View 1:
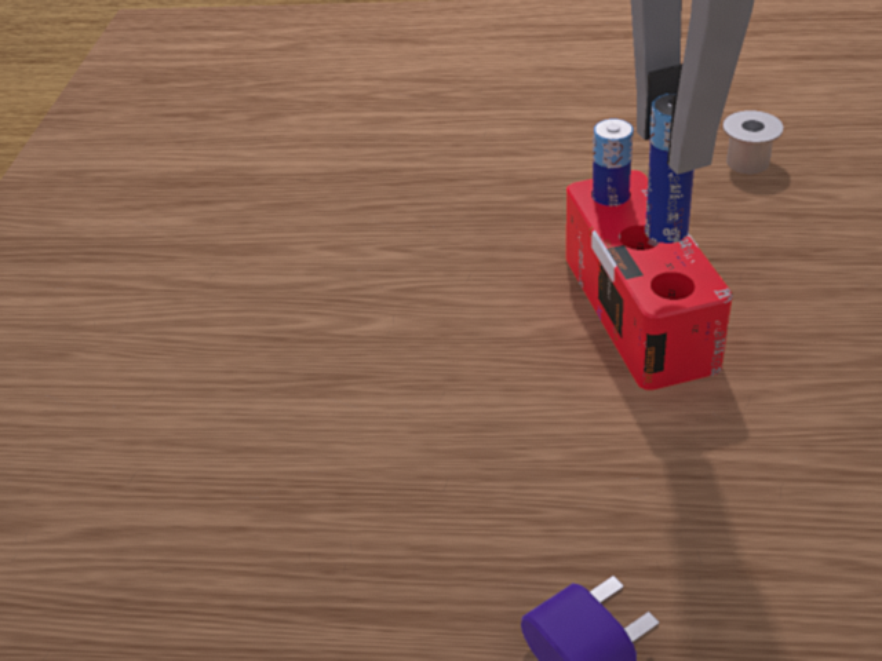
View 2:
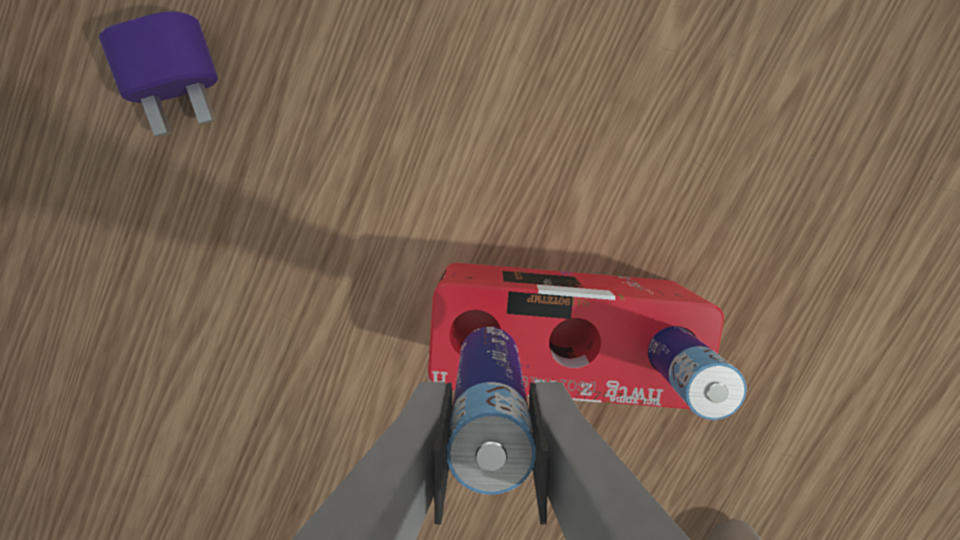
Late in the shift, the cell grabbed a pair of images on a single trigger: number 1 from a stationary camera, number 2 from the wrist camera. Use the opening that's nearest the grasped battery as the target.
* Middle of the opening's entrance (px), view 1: (672, 285)
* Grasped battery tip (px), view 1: (666, 231)
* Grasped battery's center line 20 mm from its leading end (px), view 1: (669, 197)
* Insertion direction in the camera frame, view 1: [0.07, 0.74, 0.67]
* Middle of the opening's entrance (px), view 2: (475, 335)
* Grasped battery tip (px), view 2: (489, 354)
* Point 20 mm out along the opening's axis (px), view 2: (474, 350)
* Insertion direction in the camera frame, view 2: [0.00, -0.18, 0.98]
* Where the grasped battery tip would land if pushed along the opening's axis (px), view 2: (489, 329)
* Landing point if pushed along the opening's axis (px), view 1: (662, 280)
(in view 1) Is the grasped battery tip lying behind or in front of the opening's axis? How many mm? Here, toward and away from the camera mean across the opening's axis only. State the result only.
3.7 mm behind
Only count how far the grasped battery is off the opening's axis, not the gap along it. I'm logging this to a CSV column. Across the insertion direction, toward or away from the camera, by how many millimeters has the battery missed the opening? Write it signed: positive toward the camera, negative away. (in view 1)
-3.7
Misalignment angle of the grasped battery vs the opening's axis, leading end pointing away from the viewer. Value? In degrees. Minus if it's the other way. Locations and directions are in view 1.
0
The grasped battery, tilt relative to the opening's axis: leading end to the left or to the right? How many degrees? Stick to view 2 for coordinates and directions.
1° left
